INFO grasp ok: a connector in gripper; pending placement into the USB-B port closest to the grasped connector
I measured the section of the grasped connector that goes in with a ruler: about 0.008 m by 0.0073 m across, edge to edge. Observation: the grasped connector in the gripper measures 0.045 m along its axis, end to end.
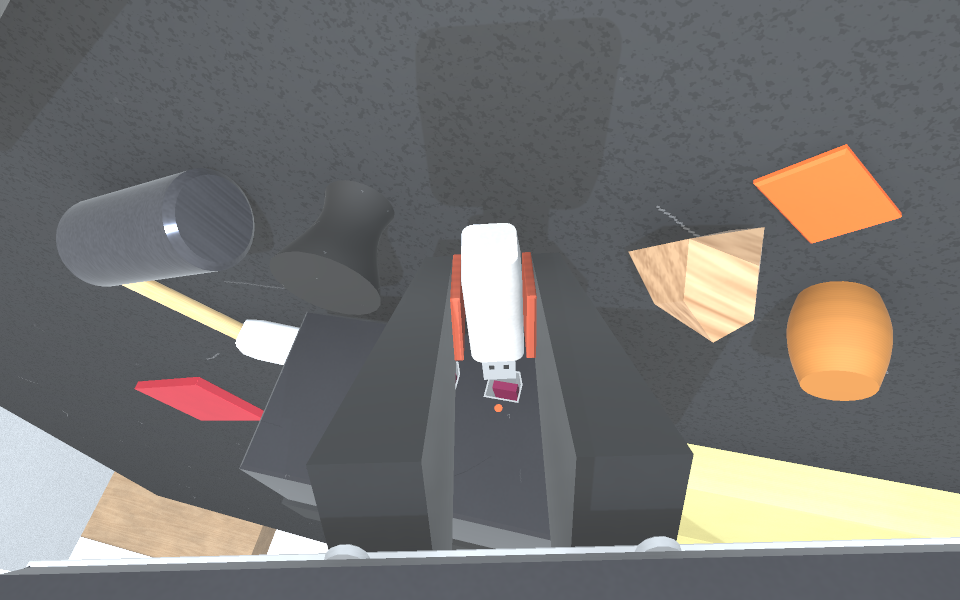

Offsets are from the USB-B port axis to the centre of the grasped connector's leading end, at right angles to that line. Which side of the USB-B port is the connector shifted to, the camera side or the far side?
The far side, 2 mm.

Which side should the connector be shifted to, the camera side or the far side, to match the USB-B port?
The camera side, 2 mm.

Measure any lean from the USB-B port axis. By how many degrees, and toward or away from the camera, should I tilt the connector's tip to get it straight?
5 degrees, away from the camera.

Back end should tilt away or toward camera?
toward

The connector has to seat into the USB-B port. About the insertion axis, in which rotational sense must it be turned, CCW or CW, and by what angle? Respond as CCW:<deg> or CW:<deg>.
CW:16

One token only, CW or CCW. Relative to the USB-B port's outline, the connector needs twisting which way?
CW

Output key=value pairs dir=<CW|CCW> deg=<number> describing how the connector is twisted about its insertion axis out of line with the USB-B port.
dir=CCW deg=16

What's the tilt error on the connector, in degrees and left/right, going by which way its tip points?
7° left

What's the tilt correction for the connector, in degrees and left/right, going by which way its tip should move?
7° right
